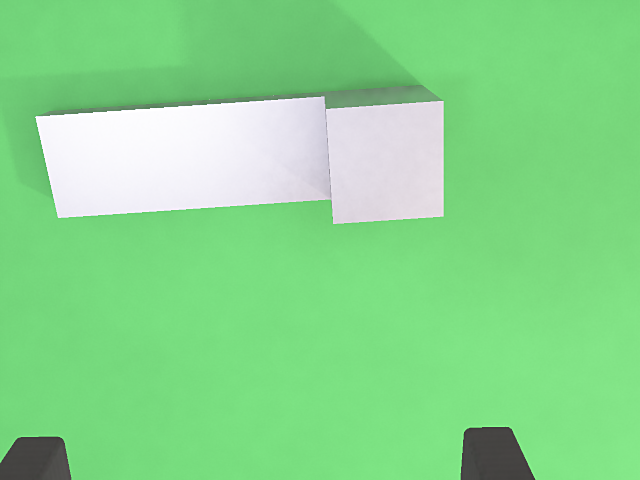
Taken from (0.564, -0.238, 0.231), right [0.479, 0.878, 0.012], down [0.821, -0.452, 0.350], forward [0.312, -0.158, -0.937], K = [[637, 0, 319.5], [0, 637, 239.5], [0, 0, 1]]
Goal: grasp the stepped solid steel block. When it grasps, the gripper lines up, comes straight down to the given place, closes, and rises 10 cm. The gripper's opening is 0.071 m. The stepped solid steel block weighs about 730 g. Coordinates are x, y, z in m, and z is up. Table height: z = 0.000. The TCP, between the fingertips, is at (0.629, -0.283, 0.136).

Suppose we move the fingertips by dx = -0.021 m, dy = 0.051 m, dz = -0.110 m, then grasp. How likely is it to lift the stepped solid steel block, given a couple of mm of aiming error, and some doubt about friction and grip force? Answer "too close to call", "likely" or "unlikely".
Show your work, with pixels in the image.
Open fingertips: (282, 126) and (503, 122)
Their height above the table: 0.027 m
Way in: clear.
The fingers overlap it by 0.013 m from their tips.
Width at the pads: 0.035 m
Once gripped, the pads press on it head-on.
Weight: about 730 g
Center of mass: (288, 152), 0.033 m horizontally from the middle of where it's gripped
The pads can hold that.
Answer: likely
